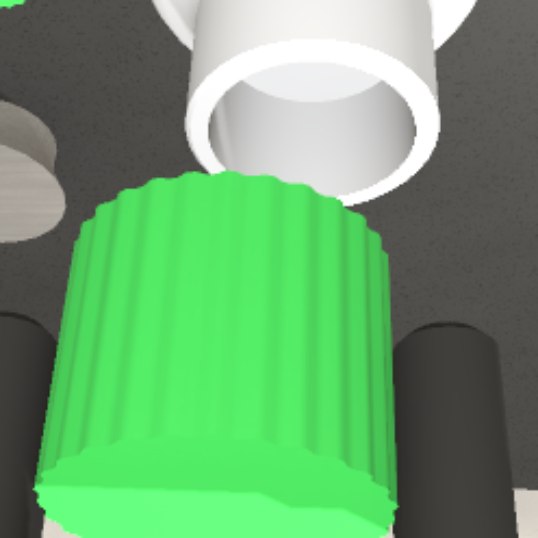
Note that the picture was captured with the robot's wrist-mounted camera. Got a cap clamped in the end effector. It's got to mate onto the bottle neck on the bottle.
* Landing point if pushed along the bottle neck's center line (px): x=238, y=150
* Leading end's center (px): x=230, y=270

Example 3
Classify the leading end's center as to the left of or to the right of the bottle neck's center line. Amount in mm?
Left, 8 mm
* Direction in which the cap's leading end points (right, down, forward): [0.05, -0.83, 0.56]

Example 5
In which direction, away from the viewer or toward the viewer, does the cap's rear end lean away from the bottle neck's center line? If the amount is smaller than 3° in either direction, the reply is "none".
none
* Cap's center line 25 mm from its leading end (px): x=216, y=500

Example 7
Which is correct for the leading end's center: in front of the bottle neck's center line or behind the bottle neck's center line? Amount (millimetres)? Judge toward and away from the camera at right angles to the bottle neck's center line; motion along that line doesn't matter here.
Behind, 3 mm

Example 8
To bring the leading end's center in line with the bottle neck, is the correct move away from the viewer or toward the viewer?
Toward
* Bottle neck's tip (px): x=311, y=136
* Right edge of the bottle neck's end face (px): x=433, y=140
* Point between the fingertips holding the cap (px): x=225, y=349
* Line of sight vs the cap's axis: 56°
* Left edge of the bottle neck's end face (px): x=190, y=131
